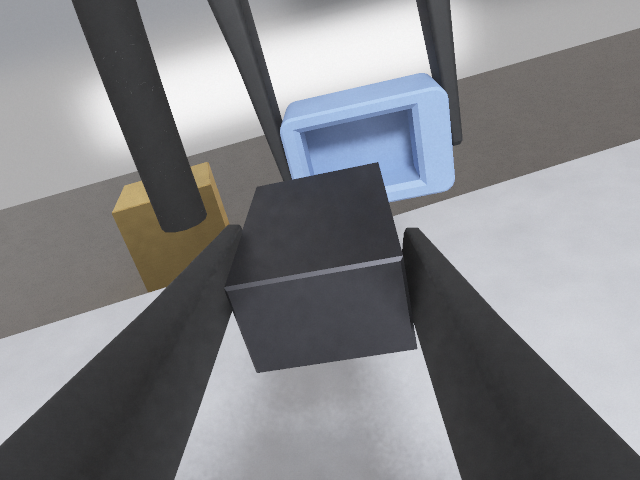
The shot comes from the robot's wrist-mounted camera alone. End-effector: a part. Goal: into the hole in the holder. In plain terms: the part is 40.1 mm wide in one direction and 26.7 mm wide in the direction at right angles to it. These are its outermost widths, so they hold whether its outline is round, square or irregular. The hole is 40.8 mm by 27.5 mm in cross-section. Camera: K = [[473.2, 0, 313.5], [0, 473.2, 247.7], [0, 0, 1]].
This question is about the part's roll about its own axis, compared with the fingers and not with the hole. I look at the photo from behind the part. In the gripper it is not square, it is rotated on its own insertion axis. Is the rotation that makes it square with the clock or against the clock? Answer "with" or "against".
with

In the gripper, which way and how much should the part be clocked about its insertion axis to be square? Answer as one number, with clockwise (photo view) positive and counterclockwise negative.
13°

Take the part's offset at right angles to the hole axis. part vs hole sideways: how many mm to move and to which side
14 mm, right

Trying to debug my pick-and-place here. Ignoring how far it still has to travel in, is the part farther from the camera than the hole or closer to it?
Farther
